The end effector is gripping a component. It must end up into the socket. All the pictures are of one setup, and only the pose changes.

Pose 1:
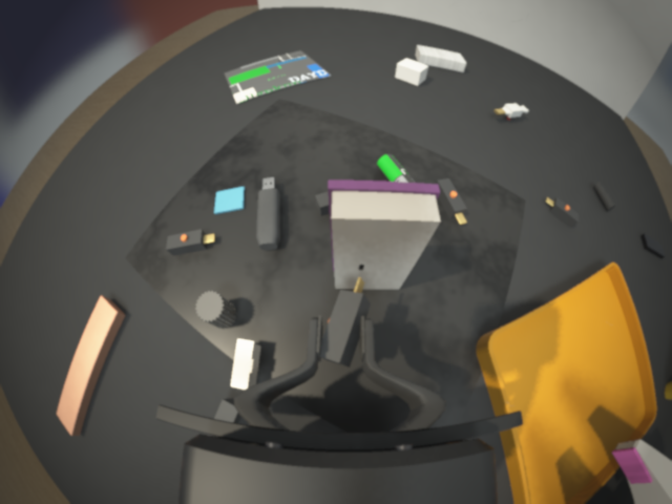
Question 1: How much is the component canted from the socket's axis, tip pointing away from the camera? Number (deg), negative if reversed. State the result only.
3
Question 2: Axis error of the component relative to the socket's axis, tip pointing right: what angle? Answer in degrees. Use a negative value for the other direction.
18
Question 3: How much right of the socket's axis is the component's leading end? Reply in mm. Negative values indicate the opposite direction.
0
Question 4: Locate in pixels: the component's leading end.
[361, 280]
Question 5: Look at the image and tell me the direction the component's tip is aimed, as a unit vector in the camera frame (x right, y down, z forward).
[0.33, -0.84, 0.43]
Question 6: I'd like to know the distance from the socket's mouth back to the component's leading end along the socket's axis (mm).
10 mm

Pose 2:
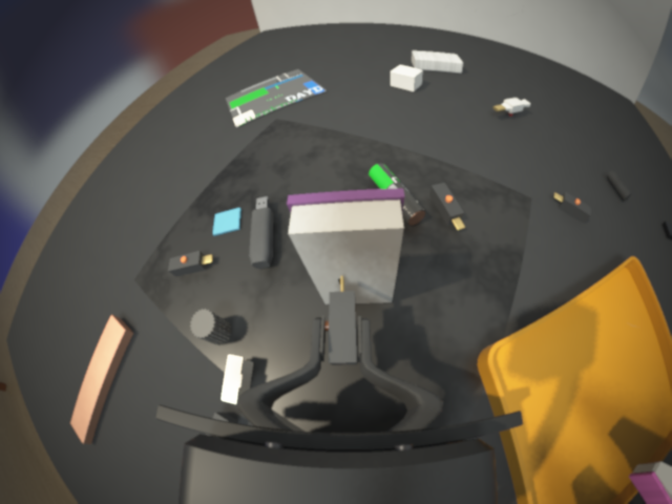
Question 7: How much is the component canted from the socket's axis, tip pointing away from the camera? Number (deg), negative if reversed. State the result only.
0
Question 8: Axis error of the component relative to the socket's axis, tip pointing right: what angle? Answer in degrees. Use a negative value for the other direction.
-2
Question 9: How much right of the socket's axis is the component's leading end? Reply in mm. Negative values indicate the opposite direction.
1
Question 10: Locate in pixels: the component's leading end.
[342, 278]
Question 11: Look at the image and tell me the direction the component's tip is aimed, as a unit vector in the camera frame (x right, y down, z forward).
[-0.01, -0.87, 0.49]
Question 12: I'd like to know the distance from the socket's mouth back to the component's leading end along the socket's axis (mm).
2 mm

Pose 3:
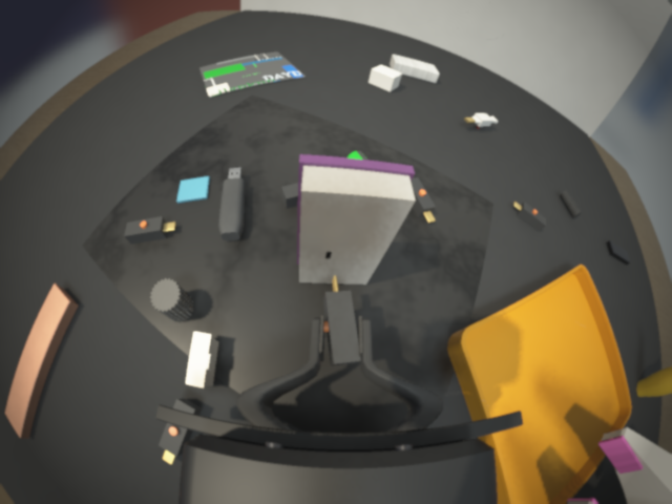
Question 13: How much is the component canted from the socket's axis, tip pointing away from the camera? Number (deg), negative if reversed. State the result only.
-1
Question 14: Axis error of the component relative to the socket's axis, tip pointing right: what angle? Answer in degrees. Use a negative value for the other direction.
-6
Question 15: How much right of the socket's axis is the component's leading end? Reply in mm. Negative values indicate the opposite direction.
2
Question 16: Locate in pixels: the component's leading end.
[334, 278]
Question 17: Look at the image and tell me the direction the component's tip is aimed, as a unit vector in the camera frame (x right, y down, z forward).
[-0.12, -0.88, 0.46]
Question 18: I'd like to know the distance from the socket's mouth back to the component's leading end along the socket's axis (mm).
11 mm

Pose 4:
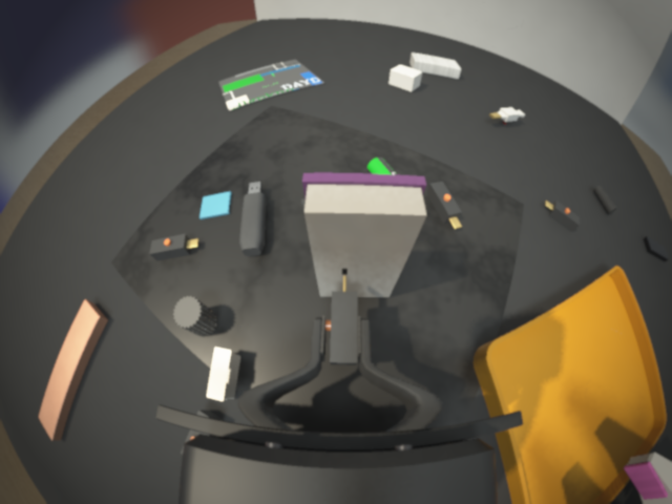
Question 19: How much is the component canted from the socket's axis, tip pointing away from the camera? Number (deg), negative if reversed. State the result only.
0
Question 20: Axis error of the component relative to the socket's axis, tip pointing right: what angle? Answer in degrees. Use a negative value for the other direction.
0
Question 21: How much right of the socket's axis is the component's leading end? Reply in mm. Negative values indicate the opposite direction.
0
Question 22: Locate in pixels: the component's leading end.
[344, 278]
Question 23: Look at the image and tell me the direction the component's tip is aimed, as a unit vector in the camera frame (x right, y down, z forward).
[0.02, -0.87, 0.48]
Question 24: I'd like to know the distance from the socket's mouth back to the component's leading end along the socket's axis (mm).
3 mm

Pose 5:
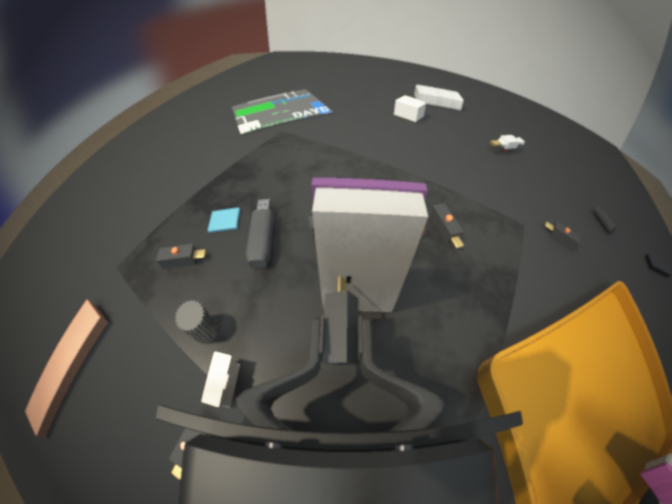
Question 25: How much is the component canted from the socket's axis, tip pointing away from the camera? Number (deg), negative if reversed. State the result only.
-8
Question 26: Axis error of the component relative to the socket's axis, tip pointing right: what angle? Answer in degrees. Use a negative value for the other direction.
-2
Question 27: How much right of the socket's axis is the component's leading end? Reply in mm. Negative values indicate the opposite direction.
-3
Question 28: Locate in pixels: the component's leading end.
[342, 278]
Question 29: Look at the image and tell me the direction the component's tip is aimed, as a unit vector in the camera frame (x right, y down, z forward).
[0.02, -0.87, 0.48]
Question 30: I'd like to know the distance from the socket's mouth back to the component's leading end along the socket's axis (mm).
1 mm

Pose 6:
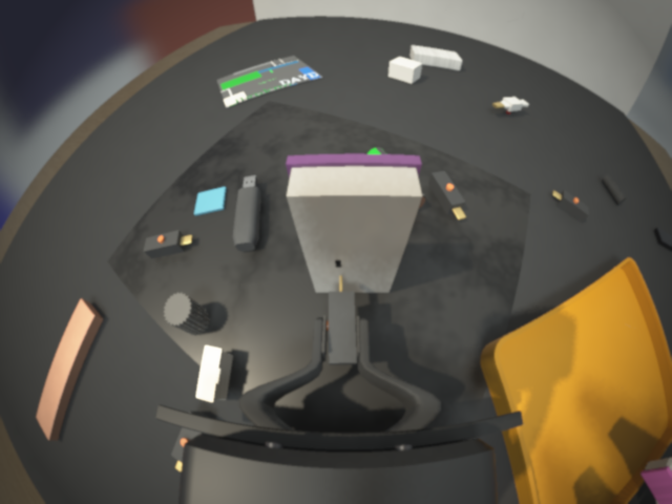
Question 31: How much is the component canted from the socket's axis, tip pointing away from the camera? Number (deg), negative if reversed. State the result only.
-1
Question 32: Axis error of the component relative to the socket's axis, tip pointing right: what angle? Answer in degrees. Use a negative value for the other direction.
-2
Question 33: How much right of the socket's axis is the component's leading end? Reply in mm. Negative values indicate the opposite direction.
1
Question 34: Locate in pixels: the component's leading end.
[340, 278]
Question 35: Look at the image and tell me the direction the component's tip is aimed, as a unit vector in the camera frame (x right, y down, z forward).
[-0.02, -0.88, 0.47]
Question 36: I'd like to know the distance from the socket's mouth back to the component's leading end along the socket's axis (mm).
2 mm
